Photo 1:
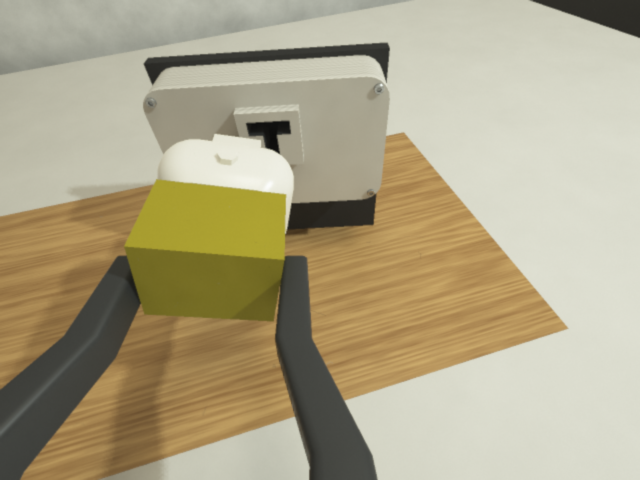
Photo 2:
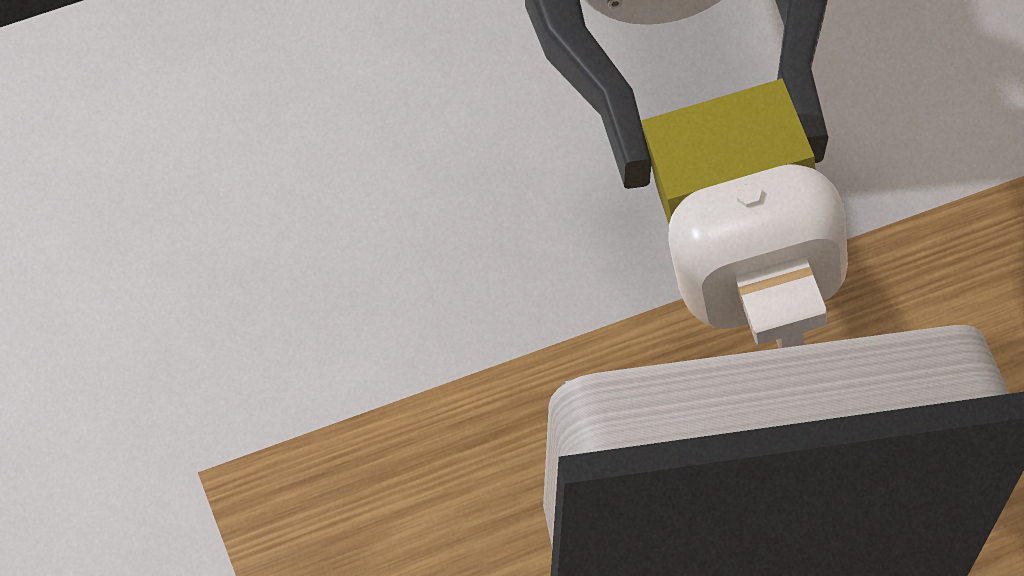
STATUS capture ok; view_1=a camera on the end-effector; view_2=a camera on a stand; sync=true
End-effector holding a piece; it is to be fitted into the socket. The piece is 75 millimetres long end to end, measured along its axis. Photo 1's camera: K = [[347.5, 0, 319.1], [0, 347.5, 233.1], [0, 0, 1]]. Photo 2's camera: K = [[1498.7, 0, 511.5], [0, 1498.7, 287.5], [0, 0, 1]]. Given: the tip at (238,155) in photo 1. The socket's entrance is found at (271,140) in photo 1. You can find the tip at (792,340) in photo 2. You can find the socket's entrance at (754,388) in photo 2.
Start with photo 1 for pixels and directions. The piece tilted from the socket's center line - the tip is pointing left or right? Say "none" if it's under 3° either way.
none

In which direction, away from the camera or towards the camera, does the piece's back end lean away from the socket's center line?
towards

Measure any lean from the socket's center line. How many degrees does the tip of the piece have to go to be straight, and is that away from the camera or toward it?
3°, toward the camera

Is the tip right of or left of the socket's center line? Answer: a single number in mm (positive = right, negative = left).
-13.7

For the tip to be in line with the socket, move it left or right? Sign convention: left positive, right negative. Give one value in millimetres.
-13.7

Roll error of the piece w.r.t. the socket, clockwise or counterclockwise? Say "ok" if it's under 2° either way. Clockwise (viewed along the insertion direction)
clockwise
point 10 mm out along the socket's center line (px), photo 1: (269,152)
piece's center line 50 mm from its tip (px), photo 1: (221,232)
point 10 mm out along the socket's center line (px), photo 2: (744,357)
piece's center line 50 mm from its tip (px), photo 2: (740,197)
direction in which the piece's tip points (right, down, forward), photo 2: [0.20, 0.80, -0.56]
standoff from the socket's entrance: 12.5 mm
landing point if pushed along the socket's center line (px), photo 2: (806,378)
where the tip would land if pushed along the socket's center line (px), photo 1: (241,140)
